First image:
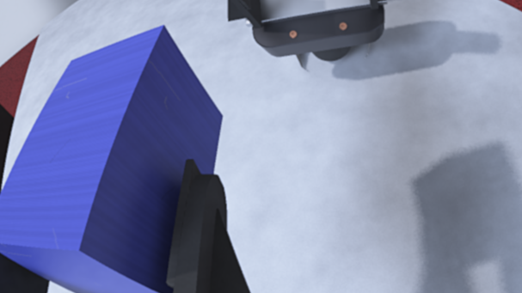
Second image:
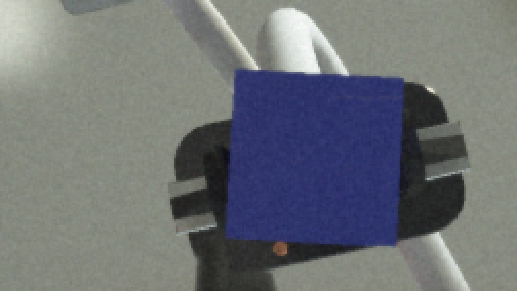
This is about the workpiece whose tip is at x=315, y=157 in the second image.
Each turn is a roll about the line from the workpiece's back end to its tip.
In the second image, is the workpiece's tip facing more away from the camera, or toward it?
toward
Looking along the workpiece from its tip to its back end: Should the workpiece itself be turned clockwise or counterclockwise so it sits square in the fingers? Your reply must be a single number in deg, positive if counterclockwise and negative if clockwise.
15
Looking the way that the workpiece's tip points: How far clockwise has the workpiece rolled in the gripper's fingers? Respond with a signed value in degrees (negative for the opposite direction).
-15
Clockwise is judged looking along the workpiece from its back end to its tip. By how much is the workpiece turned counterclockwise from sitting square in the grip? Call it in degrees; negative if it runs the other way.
15
